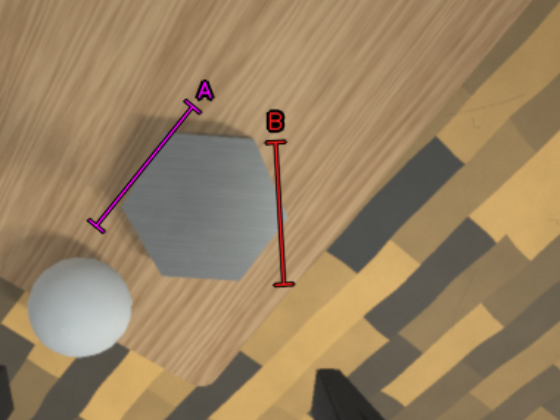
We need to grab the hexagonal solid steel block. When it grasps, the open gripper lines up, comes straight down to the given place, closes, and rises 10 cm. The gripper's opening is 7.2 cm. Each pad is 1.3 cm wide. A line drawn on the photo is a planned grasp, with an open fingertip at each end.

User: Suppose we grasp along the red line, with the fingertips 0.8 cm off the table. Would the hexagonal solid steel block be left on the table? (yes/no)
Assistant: yes
